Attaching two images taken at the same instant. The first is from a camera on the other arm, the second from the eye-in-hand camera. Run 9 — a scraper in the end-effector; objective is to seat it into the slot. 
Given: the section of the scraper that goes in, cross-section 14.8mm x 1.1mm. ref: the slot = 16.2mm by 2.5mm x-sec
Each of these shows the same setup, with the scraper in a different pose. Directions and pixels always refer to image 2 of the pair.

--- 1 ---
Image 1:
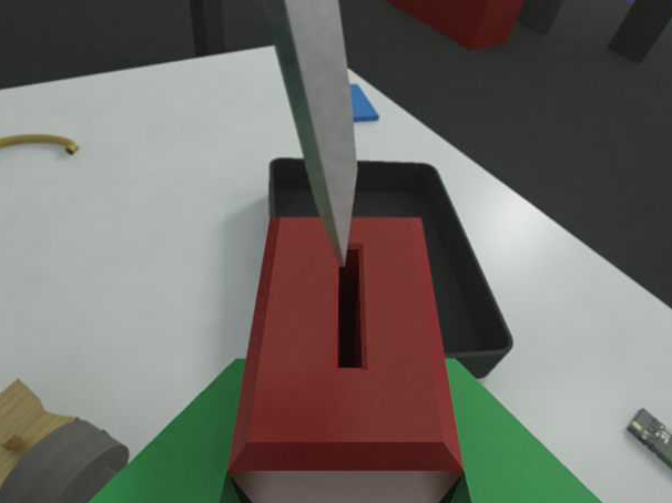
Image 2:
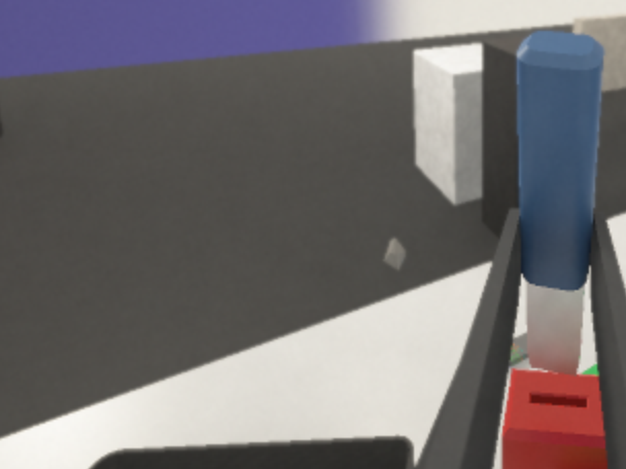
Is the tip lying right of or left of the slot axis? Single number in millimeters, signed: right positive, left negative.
-2
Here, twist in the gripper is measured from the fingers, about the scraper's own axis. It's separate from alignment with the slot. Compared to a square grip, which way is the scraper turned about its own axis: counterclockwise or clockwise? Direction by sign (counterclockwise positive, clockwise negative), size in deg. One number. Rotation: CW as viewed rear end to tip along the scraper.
-8.6
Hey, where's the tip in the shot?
(553, 370)

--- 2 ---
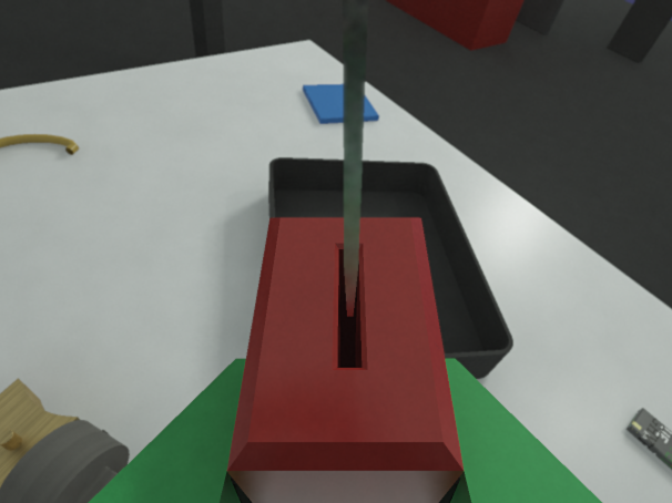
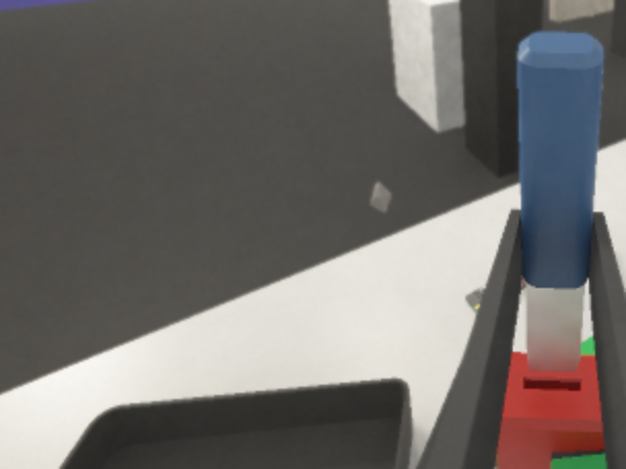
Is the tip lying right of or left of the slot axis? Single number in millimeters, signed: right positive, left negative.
0
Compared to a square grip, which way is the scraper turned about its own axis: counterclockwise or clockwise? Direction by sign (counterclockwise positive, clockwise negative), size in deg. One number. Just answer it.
0.0
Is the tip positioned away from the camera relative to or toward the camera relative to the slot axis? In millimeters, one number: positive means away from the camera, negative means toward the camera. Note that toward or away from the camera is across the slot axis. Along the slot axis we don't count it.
0
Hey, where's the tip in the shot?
(553, 370)

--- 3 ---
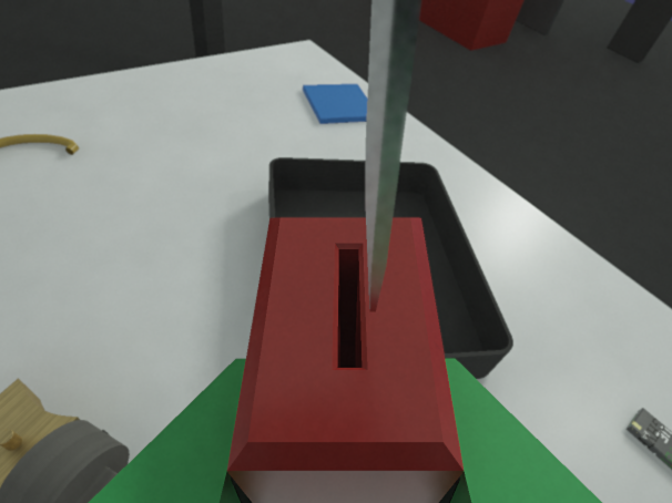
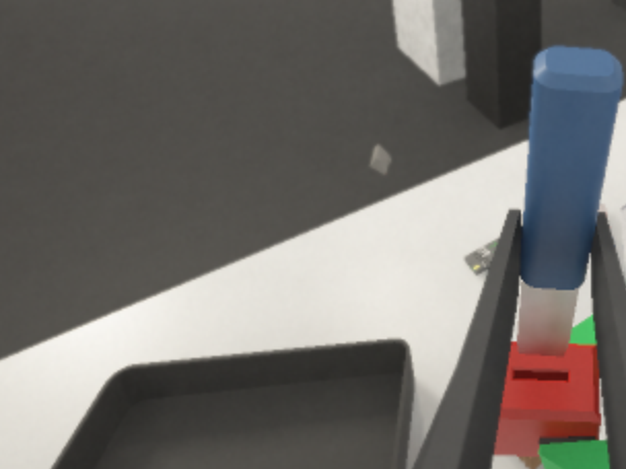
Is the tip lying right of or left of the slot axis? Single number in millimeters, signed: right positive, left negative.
0
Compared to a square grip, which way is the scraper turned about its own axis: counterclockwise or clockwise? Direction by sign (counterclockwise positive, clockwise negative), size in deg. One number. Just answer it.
0.0
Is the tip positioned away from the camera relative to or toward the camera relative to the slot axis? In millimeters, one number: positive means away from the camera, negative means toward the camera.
2
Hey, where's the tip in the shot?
(541, 354)
